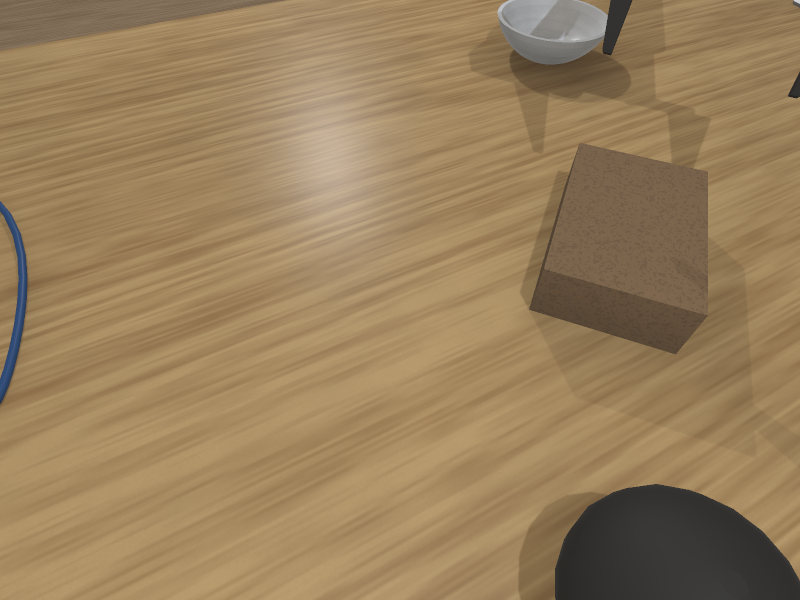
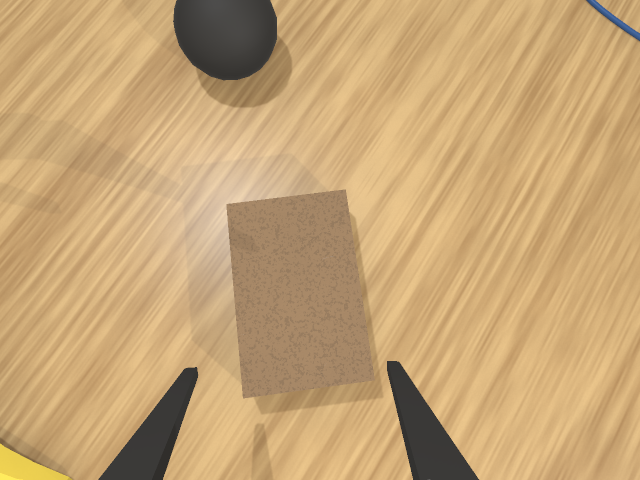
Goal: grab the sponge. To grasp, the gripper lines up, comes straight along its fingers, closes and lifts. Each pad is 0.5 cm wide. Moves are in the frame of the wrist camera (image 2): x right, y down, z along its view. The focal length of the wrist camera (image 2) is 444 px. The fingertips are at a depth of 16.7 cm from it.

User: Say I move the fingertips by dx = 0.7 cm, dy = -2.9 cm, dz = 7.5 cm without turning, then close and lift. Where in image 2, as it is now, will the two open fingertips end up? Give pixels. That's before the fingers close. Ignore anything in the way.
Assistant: [247, 276] and [378, 272]

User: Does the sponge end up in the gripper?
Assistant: No.

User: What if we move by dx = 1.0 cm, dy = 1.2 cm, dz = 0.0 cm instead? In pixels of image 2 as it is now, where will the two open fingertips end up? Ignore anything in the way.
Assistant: [225, 403] and [414, 397]
